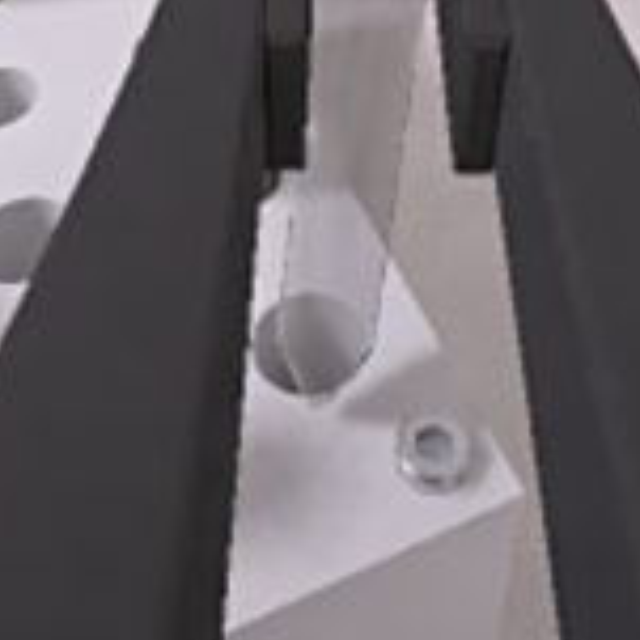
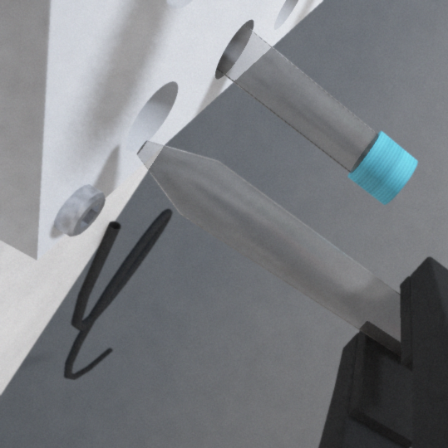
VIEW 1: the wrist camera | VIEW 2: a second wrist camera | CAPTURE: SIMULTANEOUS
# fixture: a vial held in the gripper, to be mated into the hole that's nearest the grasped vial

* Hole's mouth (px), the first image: (309, 342)
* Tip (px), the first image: (317, 398)
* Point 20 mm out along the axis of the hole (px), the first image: (311, 186)
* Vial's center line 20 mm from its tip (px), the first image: (341, 210)
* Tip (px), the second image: (141, 147)
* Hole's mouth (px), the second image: (153, 117)
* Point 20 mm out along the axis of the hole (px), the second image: (286, 211)
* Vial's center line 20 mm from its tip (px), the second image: (284, 245)
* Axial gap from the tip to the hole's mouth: 2.5 mm
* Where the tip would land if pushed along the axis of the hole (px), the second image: (121, 133)
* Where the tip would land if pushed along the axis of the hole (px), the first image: (317, 416)
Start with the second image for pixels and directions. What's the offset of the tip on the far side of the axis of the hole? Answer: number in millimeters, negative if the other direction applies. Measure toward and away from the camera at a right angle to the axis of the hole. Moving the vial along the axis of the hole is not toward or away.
-6.0
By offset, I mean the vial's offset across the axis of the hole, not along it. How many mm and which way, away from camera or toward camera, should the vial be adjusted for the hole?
6.0 mm away from the camera.
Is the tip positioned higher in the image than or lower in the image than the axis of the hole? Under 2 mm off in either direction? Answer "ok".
Lower
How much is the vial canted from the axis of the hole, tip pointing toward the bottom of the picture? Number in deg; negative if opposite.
-1
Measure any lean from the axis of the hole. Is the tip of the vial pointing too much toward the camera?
Yes
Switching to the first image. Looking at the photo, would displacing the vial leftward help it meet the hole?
Yes
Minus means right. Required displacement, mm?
0.8 mm
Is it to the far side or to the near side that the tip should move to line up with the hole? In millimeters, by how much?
7.1 mm to the far side
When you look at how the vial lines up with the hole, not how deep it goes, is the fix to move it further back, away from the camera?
Yes
